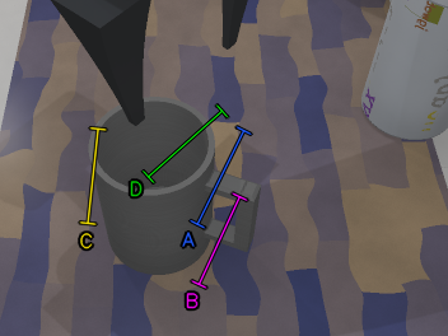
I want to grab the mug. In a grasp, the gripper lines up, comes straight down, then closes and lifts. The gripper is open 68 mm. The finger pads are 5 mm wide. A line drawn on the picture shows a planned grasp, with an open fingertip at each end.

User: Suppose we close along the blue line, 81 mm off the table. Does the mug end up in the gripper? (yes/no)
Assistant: no
